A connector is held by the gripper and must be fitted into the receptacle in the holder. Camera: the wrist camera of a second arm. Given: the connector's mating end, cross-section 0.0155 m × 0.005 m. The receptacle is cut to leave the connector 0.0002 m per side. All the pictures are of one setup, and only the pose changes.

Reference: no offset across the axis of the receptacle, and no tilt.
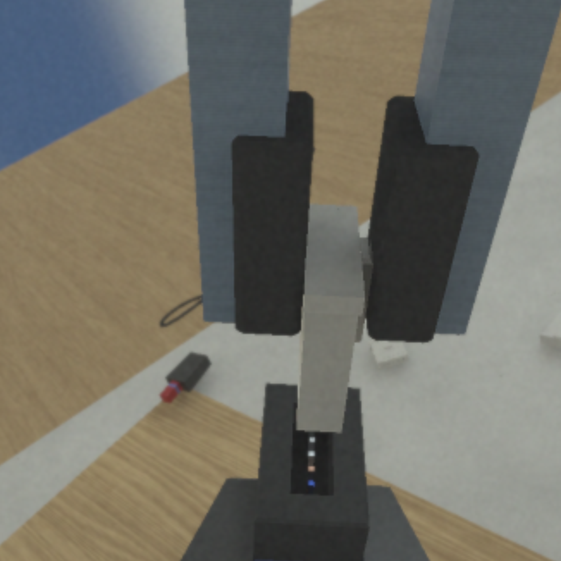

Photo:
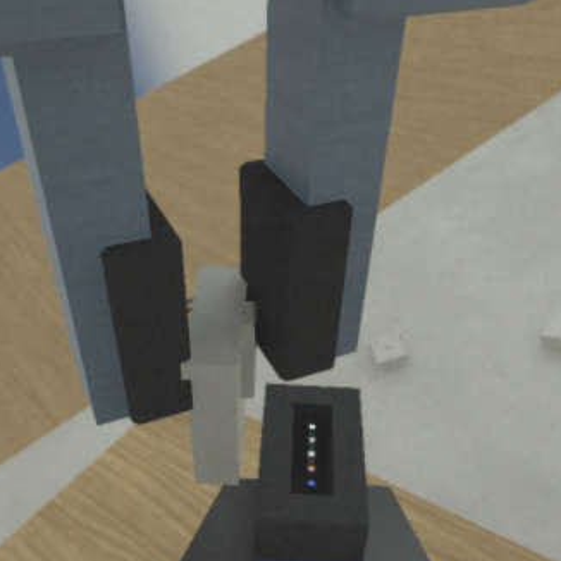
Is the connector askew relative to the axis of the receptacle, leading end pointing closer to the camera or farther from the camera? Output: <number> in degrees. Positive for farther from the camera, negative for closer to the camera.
-1
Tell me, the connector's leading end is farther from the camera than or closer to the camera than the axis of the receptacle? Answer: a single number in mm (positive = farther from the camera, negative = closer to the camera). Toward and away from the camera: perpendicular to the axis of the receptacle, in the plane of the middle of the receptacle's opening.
-2.8
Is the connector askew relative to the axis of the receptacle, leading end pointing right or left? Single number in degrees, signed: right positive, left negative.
0
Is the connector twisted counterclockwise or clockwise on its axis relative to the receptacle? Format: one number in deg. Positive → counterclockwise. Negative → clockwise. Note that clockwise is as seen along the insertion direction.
1
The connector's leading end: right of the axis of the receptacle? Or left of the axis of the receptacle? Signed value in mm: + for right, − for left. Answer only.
-11.5
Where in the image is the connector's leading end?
x=222, y=436

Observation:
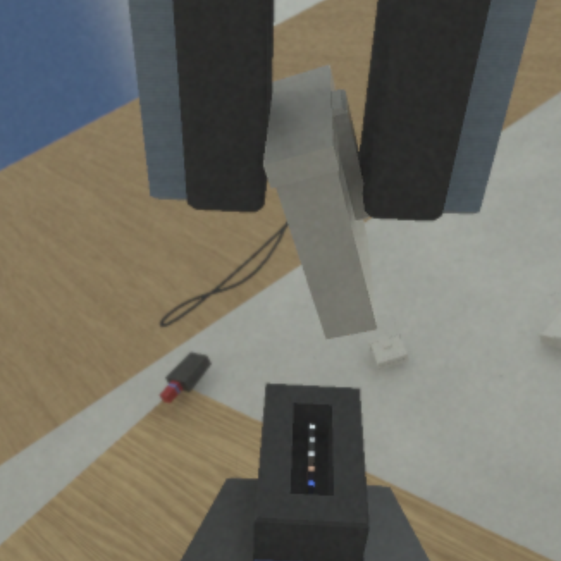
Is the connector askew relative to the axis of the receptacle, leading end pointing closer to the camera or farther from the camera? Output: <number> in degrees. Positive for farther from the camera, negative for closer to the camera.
3
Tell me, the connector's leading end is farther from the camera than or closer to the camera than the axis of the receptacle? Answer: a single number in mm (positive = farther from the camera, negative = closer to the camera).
-0.2
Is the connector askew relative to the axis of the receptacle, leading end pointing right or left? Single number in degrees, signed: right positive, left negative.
19
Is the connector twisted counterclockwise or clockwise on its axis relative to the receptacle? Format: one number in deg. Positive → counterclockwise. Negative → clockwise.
0
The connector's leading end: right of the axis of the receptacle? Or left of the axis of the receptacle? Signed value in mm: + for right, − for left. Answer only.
2.1
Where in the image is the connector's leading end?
x=349, y=288

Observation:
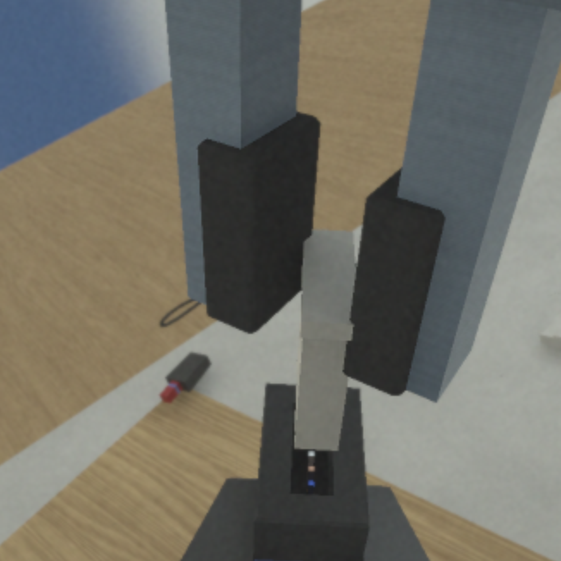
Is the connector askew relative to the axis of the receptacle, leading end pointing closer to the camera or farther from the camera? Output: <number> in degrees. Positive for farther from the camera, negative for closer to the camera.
0
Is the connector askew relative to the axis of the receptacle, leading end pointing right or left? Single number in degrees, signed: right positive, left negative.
0
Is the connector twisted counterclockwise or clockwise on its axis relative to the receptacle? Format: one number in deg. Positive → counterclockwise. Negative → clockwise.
0
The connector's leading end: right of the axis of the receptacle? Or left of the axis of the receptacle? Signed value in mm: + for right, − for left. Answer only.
-0.1
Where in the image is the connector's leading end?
x=315, y=403

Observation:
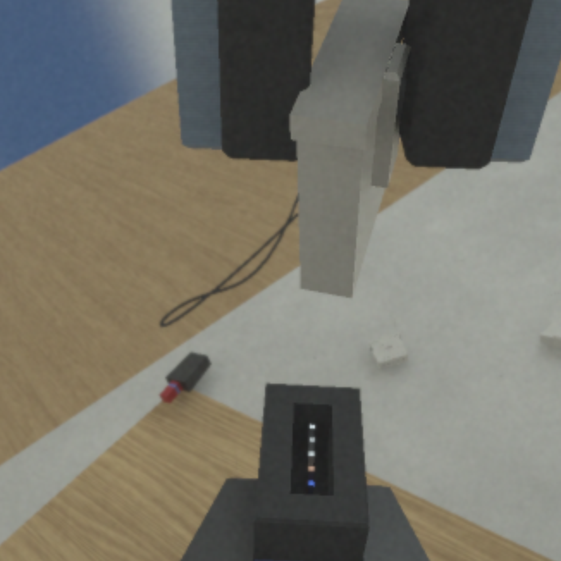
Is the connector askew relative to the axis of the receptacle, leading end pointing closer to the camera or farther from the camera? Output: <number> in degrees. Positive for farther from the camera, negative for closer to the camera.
14
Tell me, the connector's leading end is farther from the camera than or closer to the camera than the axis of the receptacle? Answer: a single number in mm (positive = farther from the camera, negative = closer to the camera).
1.2
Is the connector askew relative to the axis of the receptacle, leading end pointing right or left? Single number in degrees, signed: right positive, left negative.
3
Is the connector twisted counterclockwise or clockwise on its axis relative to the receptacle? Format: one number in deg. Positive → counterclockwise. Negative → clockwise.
-14
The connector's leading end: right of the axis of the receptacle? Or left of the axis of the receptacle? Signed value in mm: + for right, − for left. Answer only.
1.1
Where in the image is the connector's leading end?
x=344, y=239

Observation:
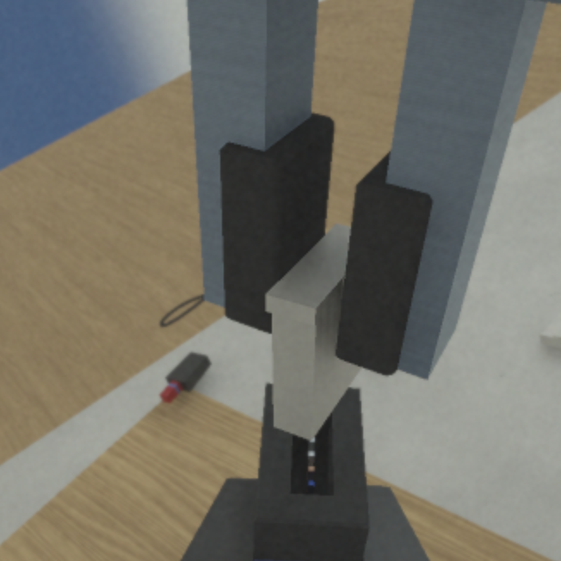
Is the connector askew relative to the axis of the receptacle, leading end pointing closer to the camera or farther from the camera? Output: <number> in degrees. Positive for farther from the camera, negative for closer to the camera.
-2
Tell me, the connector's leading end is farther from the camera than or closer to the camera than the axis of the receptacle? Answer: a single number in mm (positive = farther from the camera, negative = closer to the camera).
1.7
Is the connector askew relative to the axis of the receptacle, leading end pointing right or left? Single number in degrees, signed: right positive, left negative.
2
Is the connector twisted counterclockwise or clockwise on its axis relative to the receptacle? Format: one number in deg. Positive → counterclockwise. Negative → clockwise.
-26
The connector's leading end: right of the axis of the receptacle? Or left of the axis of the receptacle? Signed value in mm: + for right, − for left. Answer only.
0.4
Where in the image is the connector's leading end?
x=320, y=396

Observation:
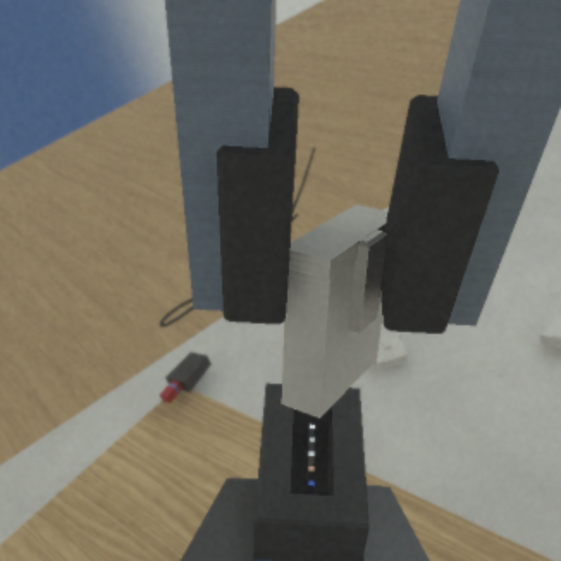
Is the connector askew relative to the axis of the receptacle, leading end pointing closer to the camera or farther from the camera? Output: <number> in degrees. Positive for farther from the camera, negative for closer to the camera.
-11
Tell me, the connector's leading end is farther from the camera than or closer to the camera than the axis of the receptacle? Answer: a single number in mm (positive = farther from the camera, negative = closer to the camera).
1.3
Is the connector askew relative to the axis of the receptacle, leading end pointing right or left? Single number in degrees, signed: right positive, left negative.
2
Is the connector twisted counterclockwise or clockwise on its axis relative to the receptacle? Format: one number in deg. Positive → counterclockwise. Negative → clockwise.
-29
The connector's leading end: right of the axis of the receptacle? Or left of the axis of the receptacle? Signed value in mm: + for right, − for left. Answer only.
1.5
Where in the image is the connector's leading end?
x=331, y=382

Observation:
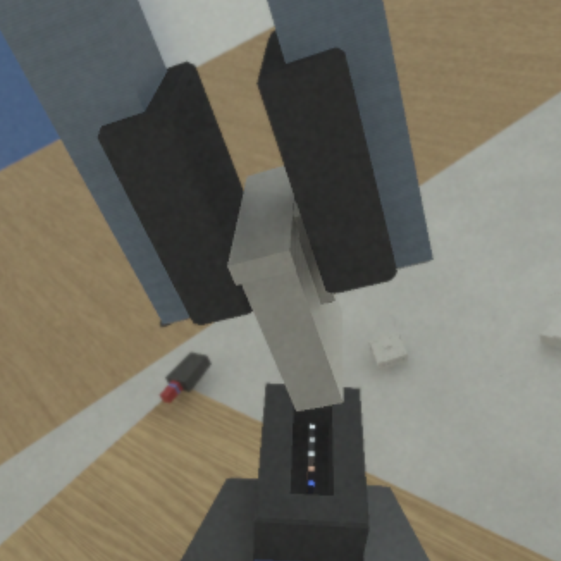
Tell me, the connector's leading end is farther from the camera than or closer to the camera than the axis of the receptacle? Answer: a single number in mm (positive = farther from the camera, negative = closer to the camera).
-2.1
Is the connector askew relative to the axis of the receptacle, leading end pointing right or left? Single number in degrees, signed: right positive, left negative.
20
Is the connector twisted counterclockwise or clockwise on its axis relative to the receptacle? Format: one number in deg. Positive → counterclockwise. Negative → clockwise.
-1
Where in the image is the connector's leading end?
x=321, y=360
